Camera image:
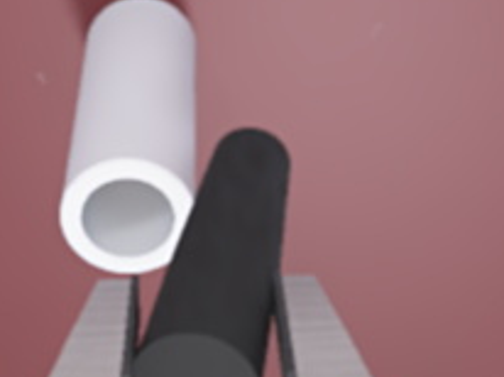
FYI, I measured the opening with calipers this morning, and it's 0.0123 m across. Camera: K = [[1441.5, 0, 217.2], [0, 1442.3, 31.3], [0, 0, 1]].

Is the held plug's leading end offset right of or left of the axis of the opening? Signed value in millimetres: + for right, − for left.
15.4
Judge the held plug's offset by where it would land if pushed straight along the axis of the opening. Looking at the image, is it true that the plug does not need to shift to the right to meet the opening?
Yes
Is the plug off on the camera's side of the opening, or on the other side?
the camera's side
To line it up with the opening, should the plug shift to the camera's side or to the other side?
the other side
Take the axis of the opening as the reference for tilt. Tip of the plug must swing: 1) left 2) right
1
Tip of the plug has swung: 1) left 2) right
2
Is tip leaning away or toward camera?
away
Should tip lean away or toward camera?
toward
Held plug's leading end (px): (251, 162)
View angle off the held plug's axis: 29°
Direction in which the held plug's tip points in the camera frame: [0.14, -0.38, 0.91]
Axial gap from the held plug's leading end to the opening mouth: 2.2 mm
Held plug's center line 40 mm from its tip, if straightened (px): (265, 373)
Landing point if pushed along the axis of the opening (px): (250, 153)
